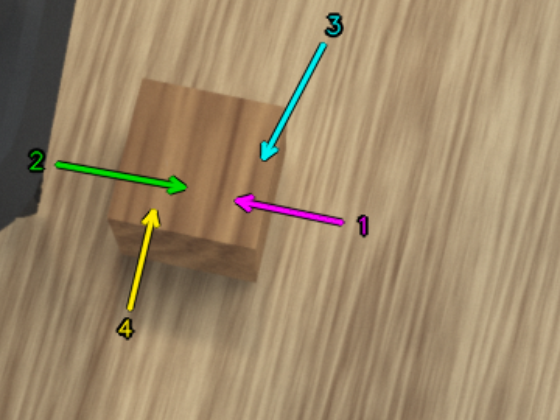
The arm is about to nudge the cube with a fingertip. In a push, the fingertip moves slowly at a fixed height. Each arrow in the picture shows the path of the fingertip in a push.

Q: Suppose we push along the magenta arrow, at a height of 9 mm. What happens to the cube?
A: It slides along with almost no turn.
